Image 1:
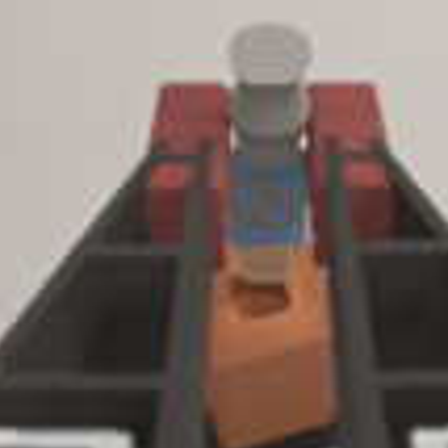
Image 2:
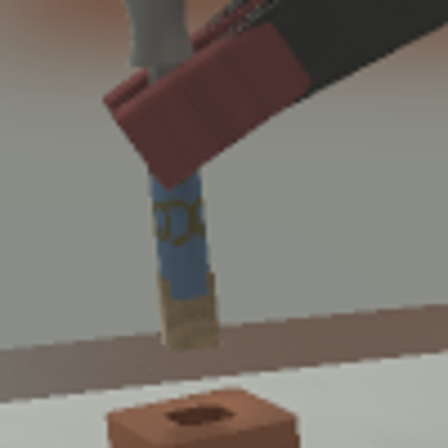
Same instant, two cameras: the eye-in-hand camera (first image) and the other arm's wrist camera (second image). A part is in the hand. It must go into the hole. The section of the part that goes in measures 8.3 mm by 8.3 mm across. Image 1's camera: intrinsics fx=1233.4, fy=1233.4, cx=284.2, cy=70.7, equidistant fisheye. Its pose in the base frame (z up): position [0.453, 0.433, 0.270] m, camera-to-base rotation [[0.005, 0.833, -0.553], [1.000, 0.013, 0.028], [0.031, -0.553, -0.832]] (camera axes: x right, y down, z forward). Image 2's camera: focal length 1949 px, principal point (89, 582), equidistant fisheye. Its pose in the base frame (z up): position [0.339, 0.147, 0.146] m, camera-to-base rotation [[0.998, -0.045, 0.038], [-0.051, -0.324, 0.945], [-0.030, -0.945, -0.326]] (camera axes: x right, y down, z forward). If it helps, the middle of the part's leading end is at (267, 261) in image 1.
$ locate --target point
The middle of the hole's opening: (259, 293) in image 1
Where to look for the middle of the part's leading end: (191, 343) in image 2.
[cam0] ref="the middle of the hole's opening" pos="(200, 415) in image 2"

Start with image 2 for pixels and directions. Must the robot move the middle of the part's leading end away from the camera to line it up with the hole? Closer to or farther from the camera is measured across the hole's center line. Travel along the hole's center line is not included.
no

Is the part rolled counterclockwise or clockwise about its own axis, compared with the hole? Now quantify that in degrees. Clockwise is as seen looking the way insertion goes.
clockwise, 17°
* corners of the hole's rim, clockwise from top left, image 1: (225, 277), (277, 263), (294, 308), (242, 323)
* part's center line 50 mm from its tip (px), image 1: (269, 73)
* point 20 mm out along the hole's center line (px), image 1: (258, 234)
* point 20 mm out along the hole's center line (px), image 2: (188, 288)
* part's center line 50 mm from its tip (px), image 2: (157, 16)
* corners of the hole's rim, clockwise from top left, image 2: (159, 414), (215, 402), (241, 416), (184, 428)
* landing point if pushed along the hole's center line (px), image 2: (198, 412)
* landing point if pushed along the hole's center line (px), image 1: (267, 292)
